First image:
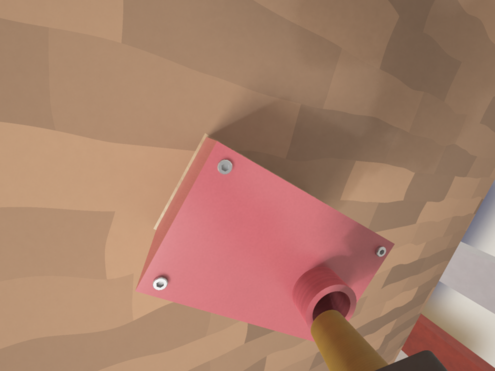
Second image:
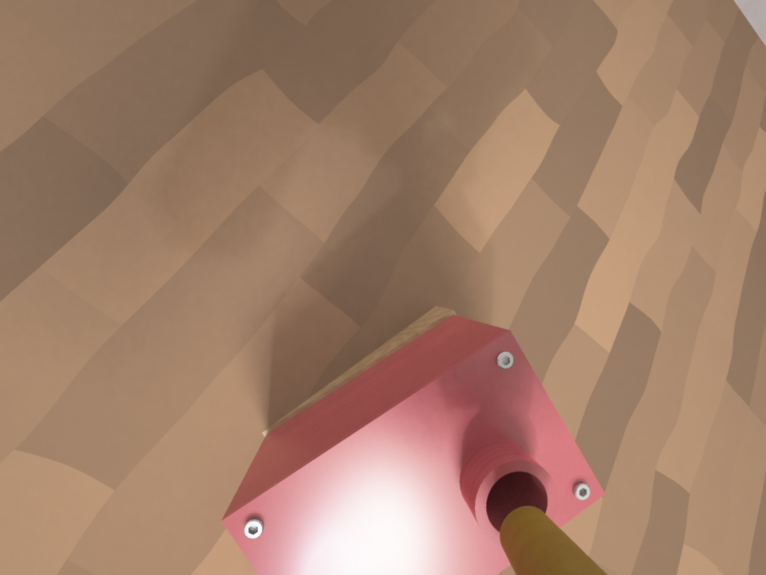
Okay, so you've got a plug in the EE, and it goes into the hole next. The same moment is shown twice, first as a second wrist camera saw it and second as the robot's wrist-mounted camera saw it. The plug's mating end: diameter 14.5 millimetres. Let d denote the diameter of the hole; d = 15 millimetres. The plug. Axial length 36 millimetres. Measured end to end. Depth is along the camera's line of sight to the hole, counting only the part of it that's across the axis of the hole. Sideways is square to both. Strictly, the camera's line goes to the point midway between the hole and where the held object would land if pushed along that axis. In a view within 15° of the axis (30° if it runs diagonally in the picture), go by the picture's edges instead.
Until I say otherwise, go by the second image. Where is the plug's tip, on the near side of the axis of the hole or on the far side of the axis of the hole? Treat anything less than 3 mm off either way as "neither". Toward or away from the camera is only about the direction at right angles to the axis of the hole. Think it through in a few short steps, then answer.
The second image: tip at (525, 533), hole at (517, 503)
The first image: tip at (326, 325), hole at (331, 310)
Let g be the gap along the axis, d the offset away from the second image's camera, and s the offset to the right in the second image
s ≈ -2.5 mm
In the second image it looks 4.9 mm out along the axis: 0.65 g + 0.76 d + 0.01 s = 4.9
In the first image it looks -4.5 mm across the axis (right is positive): -0.87 d + 0.48 s = -4.5
Solving: g = 3.1 mm, d = 3.8 mm
=> far side
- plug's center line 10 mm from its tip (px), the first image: (346, 353)
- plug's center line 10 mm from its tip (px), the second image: (552, 570)
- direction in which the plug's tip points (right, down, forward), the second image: [-0.13, -0.01, 0.99]
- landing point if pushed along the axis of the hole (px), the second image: (518, 523)
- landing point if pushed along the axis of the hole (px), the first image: (321, 317)

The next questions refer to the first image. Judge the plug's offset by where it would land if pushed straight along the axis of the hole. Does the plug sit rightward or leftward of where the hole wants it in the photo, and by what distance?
Leftward, 4.5 mm

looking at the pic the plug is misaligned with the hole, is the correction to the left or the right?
to the right
